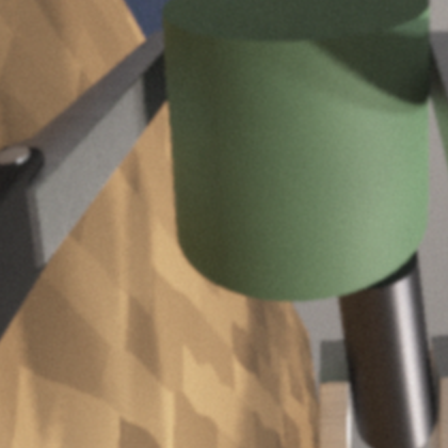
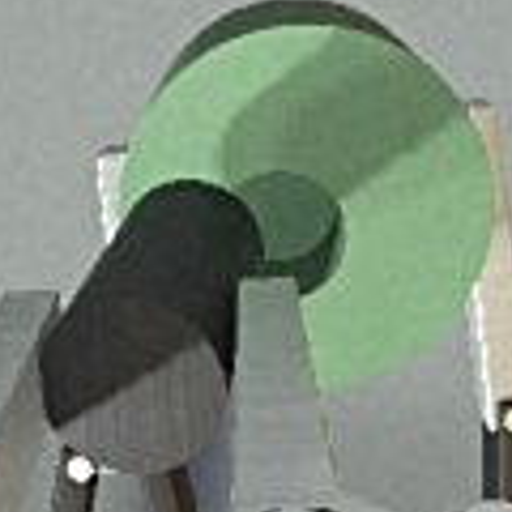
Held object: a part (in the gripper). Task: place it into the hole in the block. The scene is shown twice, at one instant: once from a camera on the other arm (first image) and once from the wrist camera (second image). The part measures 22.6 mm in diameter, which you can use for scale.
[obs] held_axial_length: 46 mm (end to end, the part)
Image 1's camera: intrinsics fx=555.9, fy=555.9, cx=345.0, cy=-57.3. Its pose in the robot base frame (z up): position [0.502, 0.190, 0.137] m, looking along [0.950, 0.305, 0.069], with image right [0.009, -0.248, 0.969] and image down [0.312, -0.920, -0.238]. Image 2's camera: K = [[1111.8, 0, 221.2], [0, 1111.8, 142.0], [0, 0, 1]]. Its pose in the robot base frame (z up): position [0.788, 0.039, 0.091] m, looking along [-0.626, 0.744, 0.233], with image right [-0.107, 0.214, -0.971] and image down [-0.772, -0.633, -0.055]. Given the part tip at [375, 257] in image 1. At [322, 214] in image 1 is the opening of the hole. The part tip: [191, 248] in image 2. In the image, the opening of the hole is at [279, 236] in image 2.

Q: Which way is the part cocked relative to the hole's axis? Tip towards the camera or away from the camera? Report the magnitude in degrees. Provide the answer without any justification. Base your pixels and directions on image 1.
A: Away, 3°
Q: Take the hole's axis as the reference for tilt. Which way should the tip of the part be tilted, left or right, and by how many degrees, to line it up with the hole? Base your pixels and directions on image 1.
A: Right, 6 degrees
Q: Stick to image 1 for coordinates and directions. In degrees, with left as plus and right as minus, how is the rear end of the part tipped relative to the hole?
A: -6°
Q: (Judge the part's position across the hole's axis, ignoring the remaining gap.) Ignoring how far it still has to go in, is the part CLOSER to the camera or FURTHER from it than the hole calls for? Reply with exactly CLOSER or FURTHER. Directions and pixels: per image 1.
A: FURTHER
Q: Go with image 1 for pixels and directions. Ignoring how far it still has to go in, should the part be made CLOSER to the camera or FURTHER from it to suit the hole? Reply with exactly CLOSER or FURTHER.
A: CLOSER
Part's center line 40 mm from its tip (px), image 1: [392, 394]
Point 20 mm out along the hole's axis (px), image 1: [323, 285]
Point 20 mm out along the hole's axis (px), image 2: [281, 275]
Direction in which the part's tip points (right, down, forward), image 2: [0.13, -0.27, 0.95]
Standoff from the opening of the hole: 15.7 mm
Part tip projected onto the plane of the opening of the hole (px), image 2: [196, 220]
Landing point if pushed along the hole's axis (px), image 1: [375, 203]
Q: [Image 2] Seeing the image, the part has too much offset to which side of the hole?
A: The left
